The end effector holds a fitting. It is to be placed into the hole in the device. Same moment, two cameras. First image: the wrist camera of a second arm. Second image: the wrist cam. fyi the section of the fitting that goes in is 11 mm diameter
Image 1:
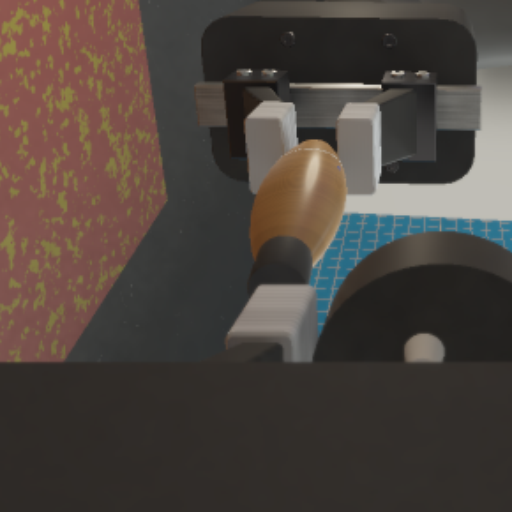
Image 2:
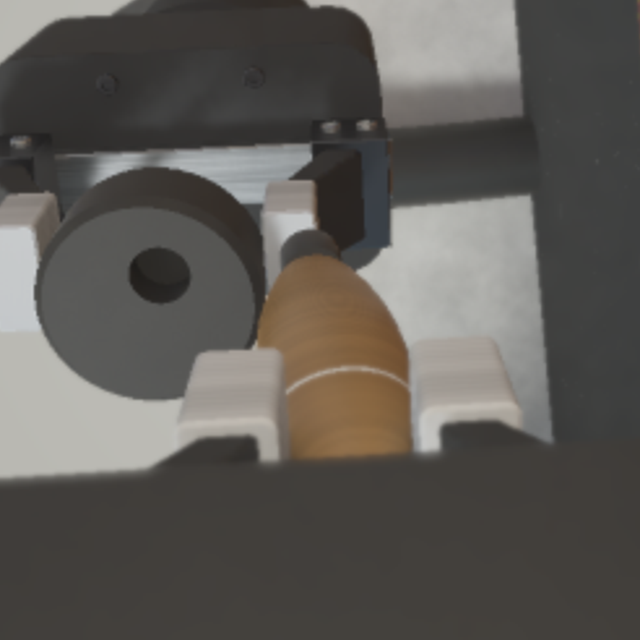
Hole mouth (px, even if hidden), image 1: x=427, y=305
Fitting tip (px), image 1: x=277, y=288
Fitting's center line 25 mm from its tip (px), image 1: x=292, y=231
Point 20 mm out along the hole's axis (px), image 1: x=430, y=264
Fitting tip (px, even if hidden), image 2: x=309, y=257
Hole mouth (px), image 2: x=159, y=275
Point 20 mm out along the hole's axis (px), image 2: x=141, y=327
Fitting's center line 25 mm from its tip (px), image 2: x=320, y=306
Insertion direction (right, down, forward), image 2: [-0.05, -0.36, 0.93]
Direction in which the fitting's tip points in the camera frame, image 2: [-0.14, -0.26, 0.95]
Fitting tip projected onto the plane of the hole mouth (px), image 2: x=309, y=254
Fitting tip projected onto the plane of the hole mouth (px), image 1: x=275, y=291
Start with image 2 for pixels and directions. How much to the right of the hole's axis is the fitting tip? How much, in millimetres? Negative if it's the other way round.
25.8
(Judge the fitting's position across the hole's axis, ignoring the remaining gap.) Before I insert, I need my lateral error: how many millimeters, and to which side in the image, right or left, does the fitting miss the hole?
25.8 mm, right
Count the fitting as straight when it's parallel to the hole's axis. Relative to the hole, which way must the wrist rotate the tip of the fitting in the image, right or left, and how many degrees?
Right, 4 degrees
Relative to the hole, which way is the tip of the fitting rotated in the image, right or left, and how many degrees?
Left, 4 degrees
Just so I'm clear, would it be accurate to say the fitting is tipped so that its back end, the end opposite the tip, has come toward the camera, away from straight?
Yes
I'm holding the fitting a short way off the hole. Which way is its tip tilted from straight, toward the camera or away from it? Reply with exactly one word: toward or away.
away
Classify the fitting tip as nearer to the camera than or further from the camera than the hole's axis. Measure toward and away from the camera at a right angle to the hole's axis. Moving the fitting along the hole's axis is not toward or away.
Nearer
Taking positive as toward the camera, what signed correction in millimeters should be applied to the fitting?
-9.7 mm
